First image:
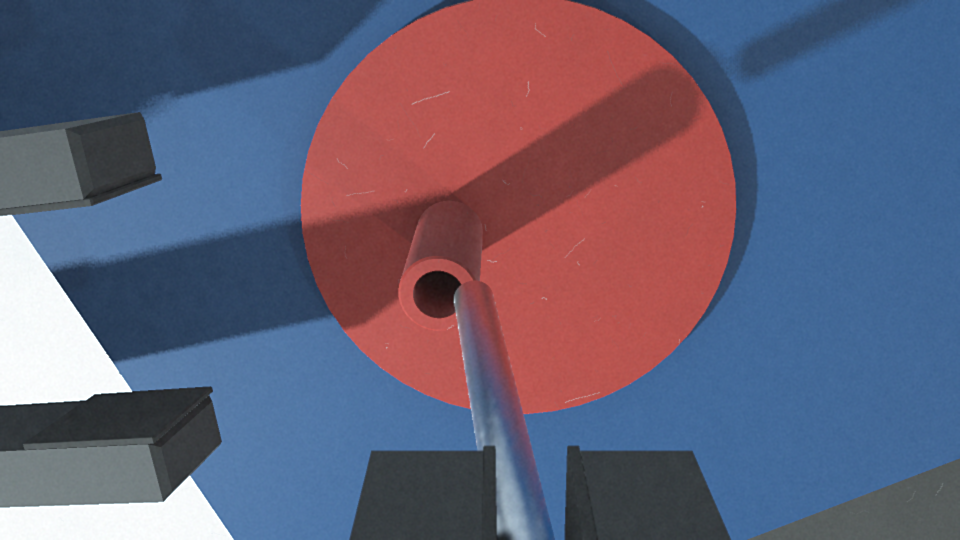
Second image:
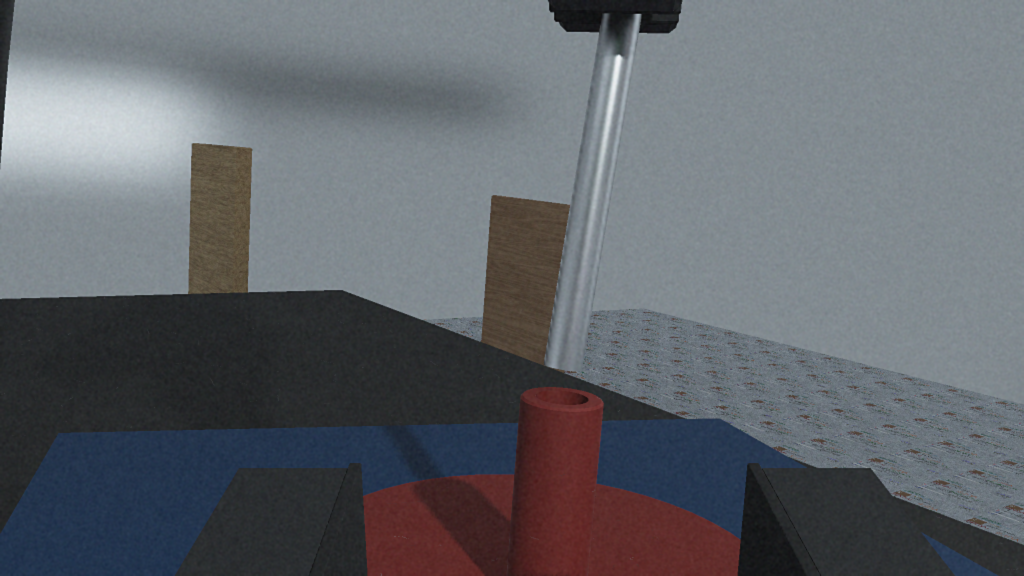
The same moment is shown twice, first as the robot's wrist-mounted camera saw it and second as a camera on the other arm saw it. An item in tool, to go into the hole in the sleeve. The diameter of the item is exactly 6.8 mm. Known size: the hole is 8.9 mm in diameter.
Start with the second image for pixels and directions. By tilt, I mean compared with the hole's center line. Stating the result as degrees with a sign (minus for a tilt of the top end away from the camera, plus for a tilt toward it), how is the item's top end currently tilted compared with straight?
-7°
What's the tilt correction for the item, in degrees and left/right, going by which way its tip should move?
5° right
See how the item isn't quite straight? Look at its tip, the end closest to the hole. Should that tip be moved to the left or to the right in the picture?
Right
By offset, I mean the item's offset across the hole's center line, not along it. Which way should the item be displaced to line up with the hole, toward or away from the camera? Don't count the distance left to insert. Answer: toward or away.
toward
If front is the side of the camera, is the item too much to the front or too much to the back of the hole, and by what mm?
Too much to the back, 6.3 mm.
